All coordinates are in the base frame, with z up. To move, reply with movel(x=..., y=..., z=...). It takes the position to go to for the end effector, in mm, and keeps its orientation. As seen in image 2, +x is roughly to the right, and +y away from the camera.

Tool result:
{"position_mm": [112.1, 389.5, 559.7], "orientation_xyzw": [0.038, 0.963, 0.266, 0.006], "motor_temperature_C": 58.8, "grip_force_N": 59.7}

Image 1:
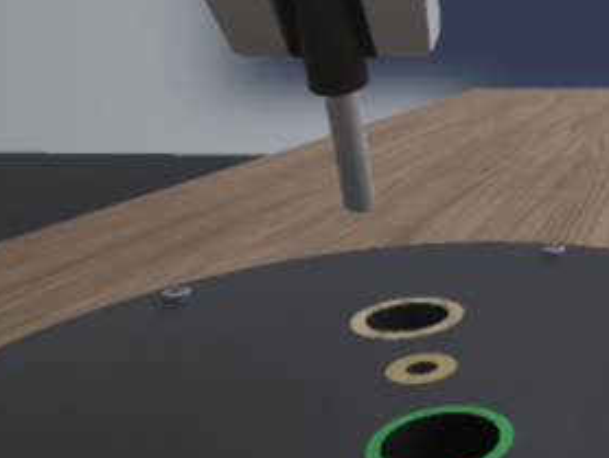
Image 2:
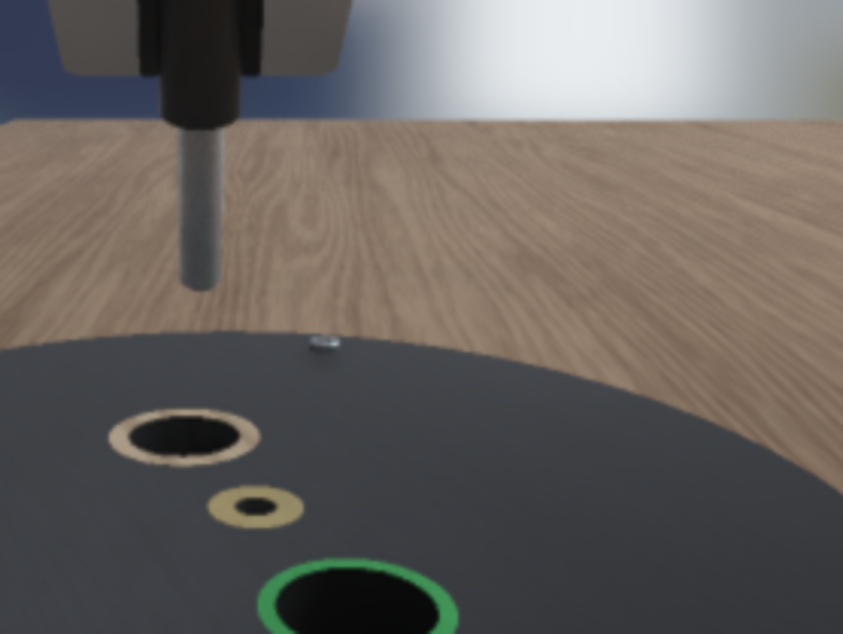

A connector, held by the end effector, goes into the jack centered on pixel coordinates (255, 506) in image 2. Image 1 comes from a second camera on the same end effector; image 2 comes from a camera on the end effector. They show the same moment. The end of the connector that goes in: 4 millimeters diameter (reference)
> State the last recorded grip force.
59.7 N

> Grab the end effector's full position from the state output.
[112.1, 389.5, 559.7]
